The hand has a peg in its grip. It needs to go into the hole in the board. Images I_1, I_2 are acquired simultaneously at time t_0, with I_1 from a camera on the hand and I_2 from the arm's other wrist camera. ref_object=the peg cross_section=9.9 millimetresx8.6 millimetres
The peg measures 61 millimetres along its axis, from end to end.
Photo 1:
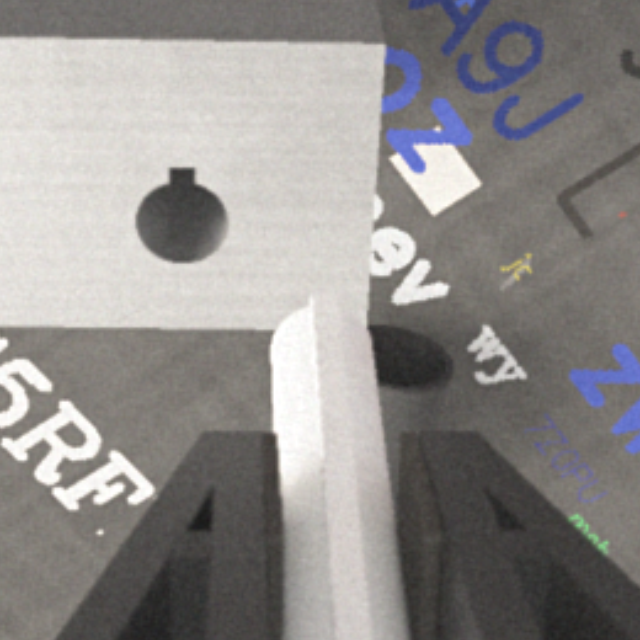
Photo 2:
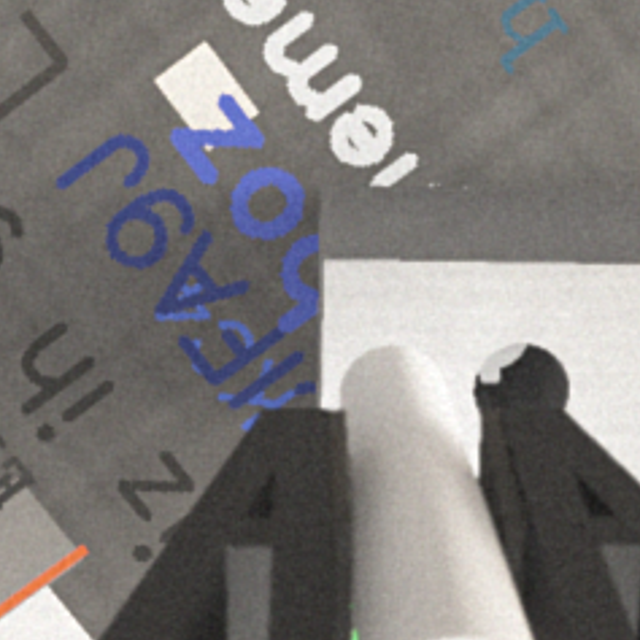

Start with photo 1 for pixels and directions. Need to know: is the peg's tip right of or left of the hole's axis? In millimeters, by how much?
Right, 12.5 mm

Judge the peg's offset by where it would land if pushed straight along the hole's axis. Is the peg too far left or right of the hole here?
right

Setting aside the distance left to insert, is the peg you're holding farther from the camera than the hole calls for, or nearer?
Farther

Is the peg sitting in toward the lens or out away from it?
out
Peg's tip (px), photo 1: [321, 348]
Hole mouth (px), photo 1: [182, 223]
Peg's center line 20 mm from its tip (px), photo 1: [333, 492]
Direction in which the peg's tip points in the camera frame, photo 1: [-0.01, -0.53, 0.85]
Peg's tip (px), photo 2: [392, 397]
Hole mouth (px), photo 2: [521, 390]
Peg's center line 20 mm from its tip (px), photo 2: [406, 467]
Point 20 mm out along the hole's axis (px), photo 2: [553, 451]
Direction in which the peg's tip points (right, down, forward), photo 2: [-0.01, -0.19, 0.98]
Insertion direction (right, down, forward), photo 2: [-0.01, -0.19, 0.98]
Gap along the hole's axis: 16.3 mm
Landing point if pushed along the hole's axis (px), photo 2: [383, 353]
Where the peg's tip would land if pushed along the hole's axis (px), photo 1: [314, 255]
